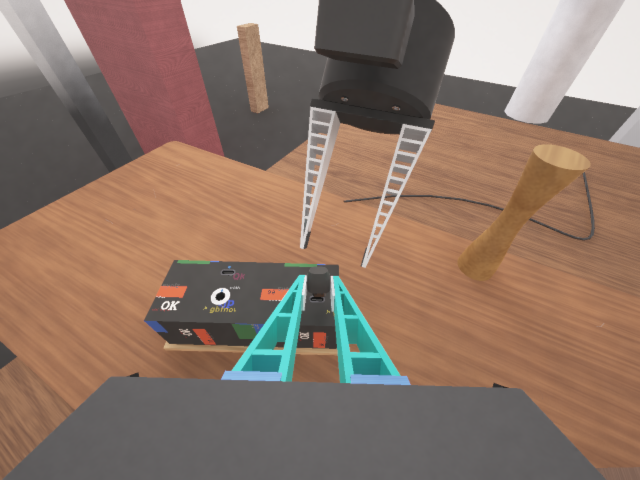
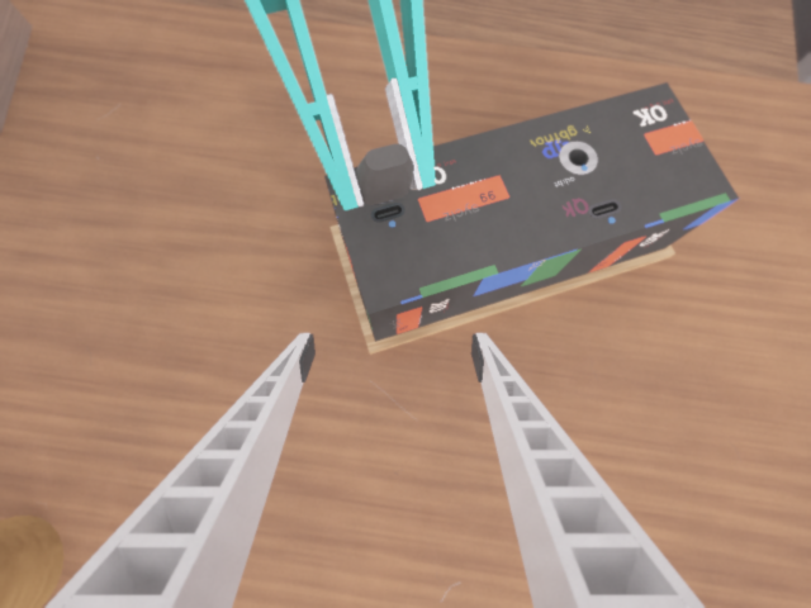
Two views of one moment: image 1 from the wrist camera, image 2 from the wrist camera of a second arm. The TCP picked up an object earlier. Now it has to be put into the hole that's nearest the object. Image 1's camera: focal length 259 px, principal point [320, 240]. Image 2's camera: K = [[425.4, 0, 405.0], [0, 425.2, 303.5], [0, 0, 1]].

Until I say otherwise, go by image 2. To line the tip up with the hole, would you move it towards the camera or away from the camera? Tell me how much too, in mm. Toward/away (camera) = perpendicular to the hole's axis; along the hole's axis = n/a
Towards, 0.6 mm
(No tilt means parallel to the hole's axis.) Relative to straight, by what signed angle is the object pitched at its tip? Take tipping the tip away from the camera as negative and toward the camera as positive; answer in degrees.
-6.3°
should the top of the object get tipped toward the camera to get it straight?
no
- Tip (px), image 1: [319, 295]
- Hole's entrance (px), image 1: [317, 299]
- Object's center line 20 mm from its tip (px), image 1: [318, 275]
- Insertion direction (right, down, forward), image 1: [-0.02, 0.67, 0.74]
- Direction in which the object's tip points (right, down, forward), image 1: [0.02, 0.76, 0.65]
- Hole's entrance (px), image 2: [388, 212]
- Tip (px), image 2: [382, 199]
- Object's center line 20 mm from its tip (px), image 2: [386, 166]
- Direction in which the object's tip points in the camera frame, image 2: [-0.10, 0.18, 0.98]
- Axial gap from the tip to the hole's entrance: 6.5 mm
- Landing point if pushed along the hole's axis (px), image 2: [383, 210]
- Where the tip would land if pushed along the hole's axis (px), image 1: [318, 300]
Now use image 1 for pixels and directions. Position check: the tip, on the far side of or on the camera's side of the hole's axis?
Camera's side
